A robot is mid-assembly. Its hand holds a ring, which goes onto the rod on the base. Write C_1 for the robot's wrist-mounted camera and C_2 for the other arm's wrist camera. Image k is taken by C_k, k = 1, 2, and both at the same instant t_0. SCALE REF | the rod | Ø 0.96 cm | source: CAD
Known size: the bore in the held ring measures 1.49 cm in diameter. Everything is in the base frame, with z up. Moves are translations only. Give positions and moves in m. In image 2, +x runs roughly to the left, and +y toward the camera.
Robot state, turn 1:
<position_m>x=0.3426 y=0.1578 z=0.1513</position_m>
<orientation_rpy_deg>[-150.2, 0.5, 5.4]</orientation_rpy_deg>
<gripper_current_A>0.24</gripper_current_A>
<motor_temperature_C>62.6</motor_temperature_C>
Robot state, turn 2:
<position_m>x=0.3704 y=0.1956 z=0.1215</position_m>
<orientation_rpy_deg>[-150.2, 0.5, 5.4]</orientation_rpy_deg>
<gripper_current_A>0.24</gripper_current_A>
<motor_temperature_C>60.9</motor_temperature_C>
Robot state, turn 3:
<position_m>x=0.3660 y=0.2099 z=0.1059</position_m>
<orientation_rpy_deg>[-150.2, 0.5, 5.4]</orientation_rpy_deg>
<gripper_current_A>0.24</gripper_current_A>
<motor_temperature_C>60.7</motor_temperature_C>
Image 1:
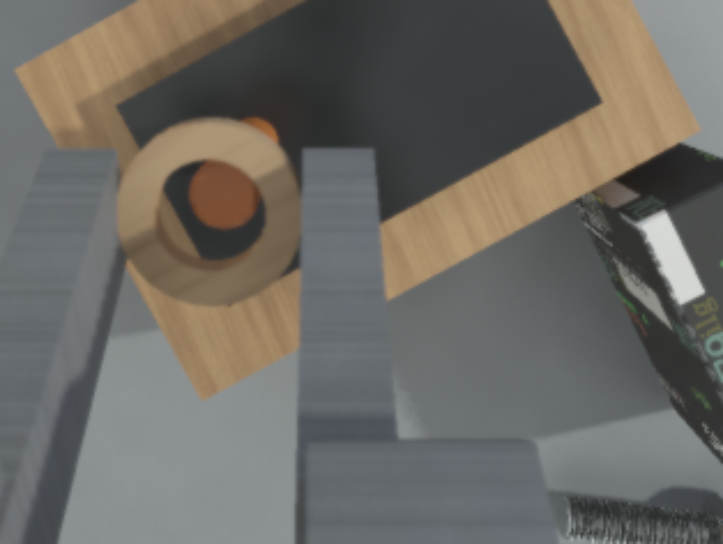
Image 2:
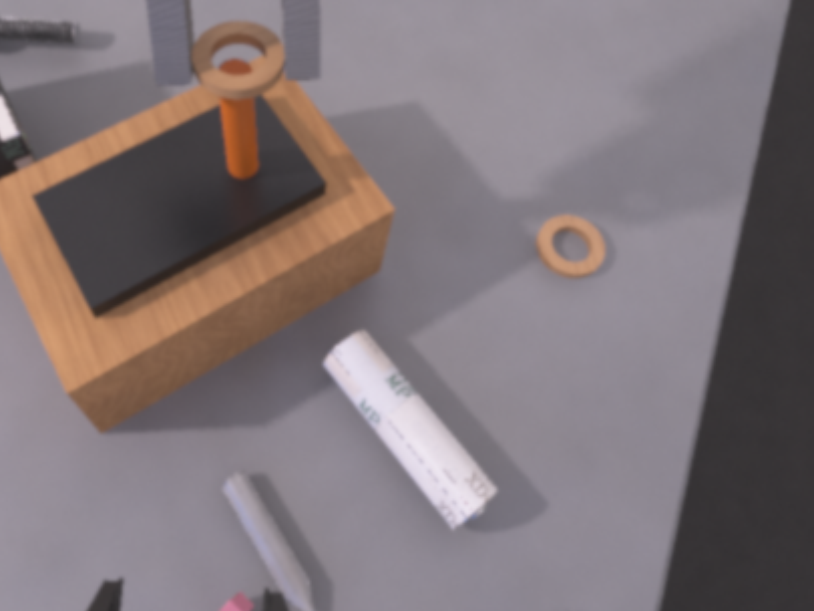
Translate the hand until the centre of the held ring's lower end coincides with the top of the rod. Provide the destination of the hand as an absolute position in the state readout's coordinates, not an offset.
x=0.3671 y=0.2114 z=0.1050
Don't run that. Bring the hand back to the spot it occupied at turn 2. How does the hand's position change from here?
x=0.0044 y=-0.0143 z=0.0156
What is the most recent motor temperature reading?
60.7 C
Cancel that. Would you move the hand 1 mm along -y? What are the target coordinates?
x=0.3660 y=0.2089 z=0.1059
